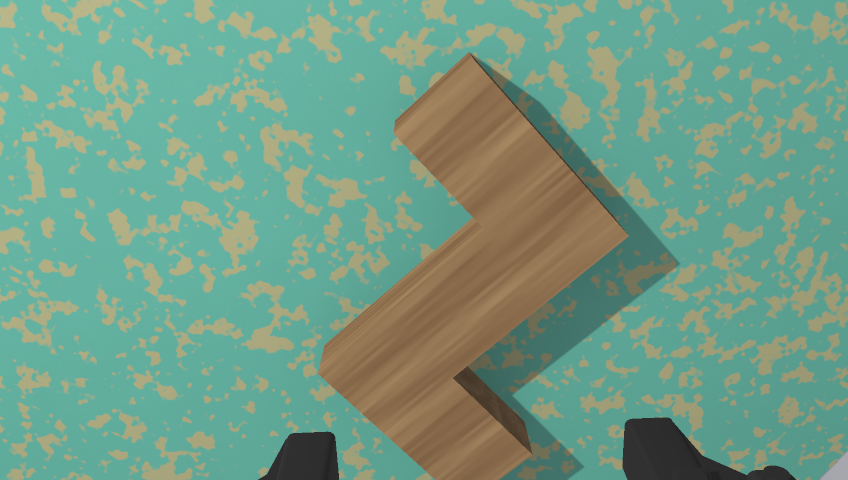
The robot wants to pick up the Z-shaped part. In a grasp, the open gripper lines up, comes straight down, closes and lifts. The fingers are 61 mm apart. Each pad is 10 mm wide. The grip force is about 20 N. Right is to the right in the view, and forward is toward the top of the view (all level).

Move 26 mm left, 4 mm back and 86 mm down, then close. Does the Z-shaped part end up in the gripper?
No

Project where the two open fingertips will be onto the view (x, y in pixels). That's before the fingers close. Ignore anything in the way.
(279, 306) and (470, 297)

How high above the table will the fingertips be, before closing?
5 mm

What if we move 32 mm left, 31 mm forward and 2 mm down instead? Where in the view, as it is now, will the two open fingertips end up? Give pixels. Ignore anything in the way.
(171, 322) and (475, 309)
